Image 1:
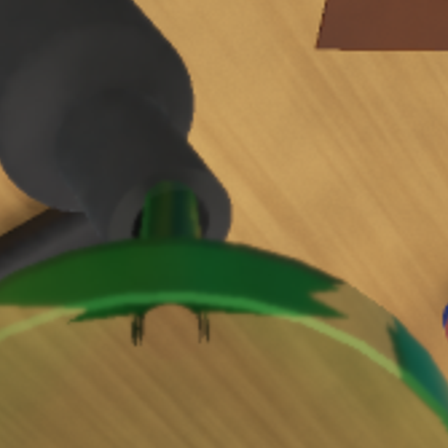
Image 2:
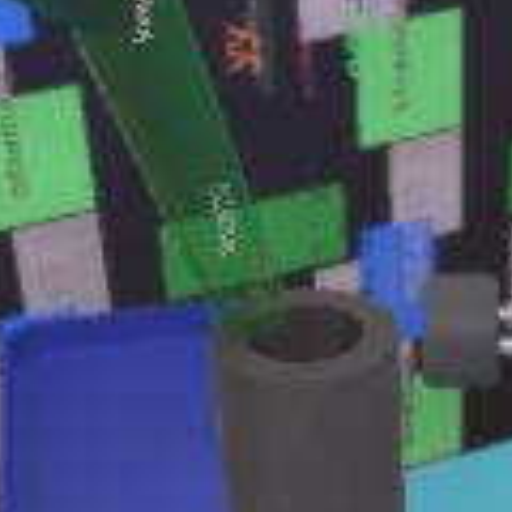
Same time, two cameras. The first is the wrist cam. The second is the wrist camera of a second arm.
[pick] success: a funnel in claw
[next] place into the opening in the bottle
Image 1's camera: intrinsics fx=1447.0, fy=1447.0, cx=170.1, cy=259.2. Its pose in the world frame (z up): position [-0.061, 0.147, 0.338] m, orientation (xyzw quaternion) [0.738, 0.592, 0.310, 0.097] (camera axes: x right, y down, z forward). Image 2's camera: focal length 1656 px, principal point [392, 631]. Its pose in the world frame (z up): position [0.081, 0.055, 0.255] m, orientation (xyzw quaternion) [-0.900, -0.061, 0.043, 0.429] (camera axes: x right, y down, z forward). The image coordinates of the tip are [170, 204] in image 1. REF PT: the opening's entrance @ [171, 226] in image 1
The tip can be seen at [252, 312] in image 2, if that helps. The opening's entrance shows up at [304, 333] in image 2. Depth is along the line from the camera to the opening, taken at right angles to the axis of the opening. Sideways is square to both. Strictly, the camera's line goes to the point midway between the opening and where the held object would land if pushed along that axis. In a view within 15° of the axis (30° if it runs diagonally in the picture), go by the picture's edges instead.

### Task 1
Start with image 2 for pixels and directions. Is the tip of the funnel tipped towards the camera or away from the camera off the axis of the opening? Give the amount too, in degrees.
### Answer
17° away

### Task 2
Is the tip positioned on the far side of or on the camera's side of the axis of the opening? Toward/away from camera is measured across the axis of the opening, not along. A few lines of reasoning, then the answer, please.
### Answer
Image 2: tip at [252, 312], opening at [304, 333]
Image 1: tip at [170, 204], opening at [171, 226]
Let g be the gap along the axis, d the offset away from image 2's camera, and s the offset to the right in image 2
s ≈ -4.8 mm
In image 2 it looks 2.2 mm out along the axis: 0.88 g + 0.48 d + 0.01 s = 2.2
In image 1 it looks 1.7 mm across the axis (right is positive): 0.99 d - 0.16 s = 1.7
Solving: g = 2.0 mm, d = 0.9 mm
Final answer: far side

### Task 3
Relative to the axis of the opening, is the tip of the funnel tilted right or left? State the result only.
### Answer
right

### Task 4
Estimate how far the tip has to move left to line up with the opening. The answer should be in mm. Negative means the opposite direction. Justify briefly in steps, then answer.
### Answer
Tip at [252, 312], opening at [304, 333]
Gap along the axis ≈ 2.0 mm
Pushed straight in, it lands at [253, 331]
Its miss has a component of 50.5 px left
Scale that way ≈ 10.46 px/mm
Offset = 50.5 / 10.46 = 4.8 mm
Final answer: -4.8
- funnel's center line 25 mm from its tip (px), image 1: [170, 290]
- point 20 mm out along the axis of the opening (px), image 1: [224, 303]
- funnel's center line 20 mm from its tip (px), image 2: [183, 150]
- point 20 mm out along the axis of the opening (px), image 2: [291, 130]
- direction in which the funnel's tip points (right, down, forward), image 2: [0.22, 0.53, 0.82]
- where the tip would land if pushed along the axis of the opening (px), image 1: [165, 197]
